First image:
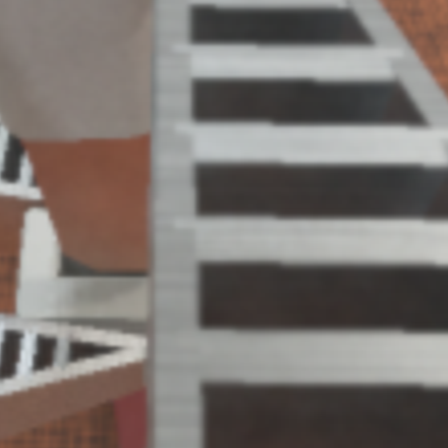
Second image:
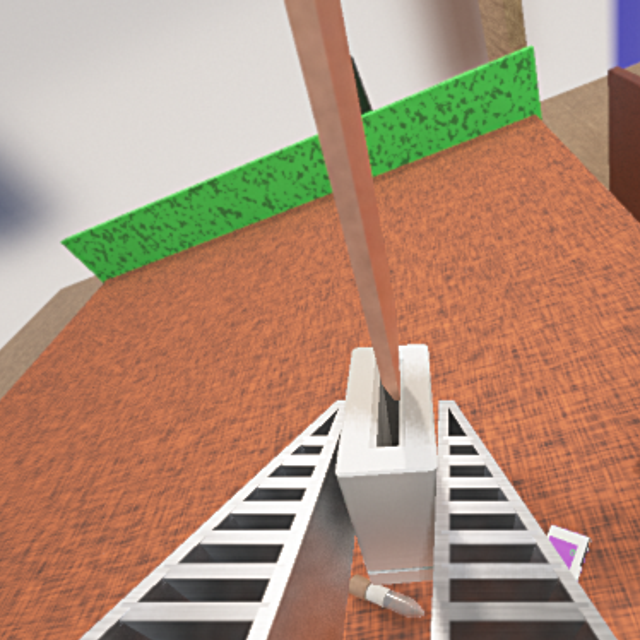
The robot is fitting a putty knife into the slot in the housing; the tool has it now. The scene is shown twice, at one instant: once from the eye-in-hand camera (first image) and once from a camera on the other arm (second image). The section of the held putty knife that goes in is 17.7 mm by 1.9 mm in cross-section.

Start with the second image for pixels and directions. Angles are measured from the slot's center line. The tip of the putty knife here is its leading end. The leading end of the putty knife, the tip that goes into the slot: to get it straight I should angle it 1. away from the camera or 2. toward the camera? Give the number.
2
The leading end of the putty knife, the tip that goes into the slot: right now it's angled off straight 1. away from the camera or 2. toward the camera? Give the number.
1
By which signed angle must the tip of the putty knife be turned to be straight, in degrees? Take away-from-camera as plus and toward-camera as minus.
-5.6°
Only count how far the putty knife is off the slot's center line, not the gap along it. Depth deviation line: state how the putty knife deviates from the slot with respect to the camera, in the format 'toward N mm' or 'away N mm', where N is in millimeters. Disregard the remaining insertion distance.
away 1.0 mm
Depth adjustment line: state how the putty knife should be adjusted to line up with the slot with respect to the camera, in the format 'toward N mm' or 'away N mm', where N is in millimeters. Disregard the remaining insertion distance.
toward 1.0 mm
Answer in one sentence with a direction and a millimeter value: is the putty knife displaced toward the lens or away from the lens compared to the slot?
It is displaced 1.0 mm away from the lens.
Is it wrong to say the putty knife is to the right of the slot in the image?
No
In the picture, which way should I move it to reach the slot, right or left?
left
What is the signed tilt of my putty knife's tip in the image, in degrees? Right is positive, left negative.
3.9°
